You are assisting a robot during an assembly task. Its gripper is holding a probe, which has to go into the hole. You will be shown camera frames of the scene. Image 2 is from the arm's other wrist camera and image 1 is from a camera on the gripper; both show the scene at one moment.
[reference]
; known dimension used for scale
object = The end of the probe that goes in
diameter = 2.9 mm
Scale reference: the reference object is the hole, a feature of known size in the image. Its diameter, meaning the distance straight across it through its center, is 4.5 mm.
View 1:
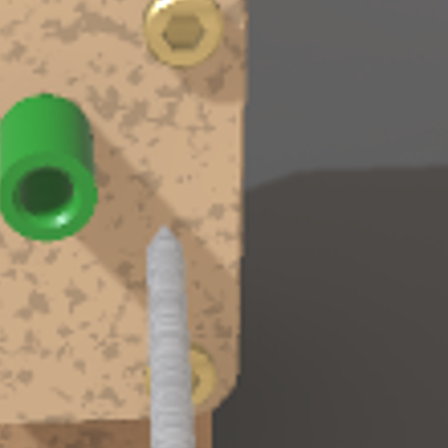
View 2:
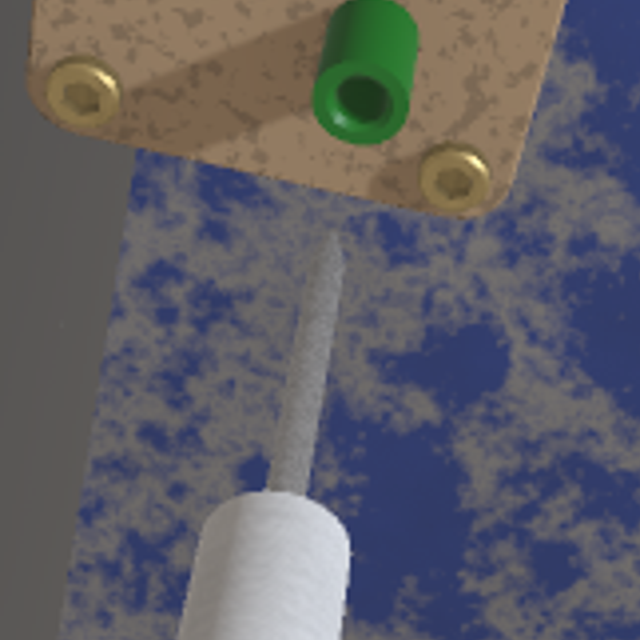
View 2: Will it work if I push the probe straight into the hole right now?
Not yet. Swing the probe's back end 3° away from the viewer, pivoting on its leading end. Move the probe 9 mm toward the viewer. Then push it straight in.
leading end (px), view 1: [164, 227]
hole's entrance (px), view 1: [47, 197]
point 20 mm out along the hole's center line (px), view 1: [51, 321]
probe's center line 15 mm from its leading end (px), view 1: [168, 323]
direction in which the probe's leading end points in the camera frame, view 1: [0.03, -0.55, 0.83]
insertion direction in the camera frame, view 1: [-0.01, -0.56, 0.83]
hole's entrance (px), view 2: [360, 104]
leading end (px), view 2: [332, 232]
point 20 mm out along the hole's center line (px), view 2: [333, 243]
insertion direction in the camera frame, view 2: [0.02, -0.63, 0.78]
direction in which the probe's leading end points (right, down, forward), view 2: [0.01, -0.59, 0.81]
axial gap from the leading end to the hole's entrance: 6 mm
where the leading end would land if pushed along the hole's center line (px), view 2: [340, 192]
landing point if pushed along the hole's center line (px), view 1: [159, 193]

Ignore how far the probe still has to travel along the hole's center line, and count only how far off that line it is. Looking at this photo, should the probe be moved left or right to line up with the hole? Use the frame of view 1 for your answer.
It should be moved left.

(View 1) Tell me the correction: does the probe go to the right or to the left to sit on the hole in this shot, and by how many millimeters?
To the left, 9 millimeters
